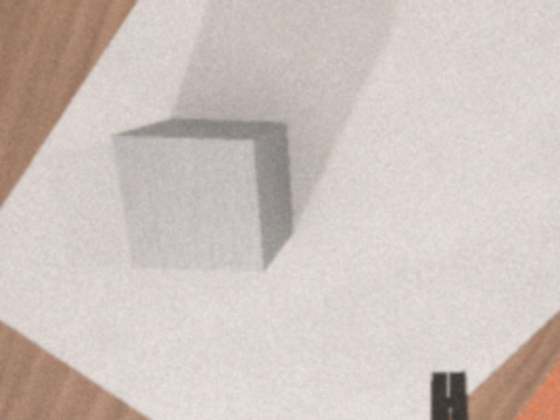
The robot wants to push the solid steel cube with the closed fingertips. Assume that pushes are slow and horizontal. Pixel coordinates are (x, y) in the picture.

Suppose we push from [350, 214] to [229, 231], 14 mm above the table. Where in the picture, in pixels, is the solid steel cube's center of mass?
[214, 190]

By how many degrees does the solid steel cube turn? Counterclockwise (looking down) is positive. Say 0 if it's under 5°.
-32
